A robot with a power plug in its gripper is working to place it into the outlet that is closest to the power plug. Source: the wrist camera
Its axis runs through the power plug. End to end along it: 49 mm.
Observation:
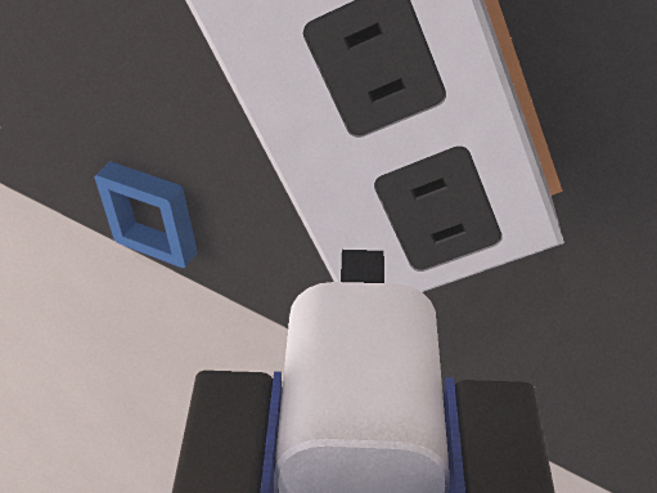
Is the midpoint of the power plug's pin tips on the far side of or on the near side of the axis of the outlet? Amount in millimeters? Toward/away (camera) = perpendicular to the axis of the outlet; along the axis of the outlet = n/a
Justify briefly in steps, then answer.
Leading end at [360, 287], outlet at [375, 64]
Gap along the axis ≈ 72.9 mm
Pushed straight in, it lands at [362, 89]
Its miss has a component of 24.8 px to the far side
Scale that way ≈ 4.63 px/mm
Offset = 24.8 / 4.63 = 5.4 mm
So: far side, 5.4 mm

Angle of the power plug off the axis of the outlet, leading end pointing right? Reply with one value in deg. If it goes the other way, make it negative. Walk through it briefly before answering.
Leading end at [360, 287]
30 mm back along its center line: [359, 417]
If it were straight, that would be at [359, 417]
The difference has a component of 0.0 px right
At about 7.61 px/mm, that's 0.0 / 7.61 = 0.0 mm
Its tail end leans asin(0.0 / 30) = 0° that way
So: 0

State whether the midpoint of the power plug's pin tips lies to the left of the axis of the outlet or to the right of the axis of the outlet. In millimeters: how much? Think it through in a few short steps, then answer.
Leading end at [360, 287], outlet at [375, 64]
Gap along the axis ≈ 72.9 mm
Pushed straight in, it lands at [362, 89]
Its miss has a component of 13.1 px left
Scale that way ≈ 4.83 px/mm
Offset = 13.1 / 4.83 = 2.7 mm
So: left, 2.7 mm

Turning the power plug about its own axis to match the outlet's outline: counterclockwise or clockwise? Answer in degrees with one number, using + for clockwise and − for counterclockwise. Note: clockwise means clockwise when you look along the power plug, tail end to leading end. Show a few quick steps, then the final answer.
Across its leading end, its midline runs from [340, 287] to [381, 288]
Matched to the outlet, that would run from [341, 294] to [379, 280]
So it's rolled about 25° clockwise
So: -25

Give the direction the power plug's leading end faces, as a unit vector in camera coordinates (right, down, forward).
[0.09, -0.65, 0.75]

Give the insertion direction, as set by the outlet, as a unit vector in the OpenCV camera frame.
[0.09, -0.65, 0.75]

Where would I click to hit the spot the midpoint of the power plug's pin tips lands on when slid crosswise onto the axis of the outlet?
[378, 258]
